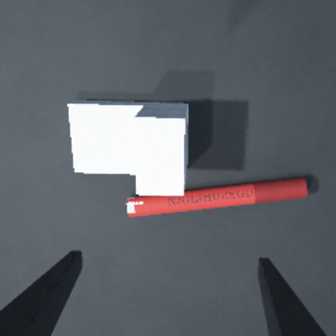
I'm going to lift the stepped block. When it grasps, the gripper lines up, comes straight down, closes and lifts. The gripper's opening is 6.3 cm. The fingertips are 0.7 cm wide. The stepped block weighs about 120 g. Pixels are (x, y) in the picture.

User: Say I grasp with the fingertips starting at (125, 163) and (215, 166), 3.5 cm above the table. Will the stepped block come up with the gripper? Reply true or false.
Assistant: true
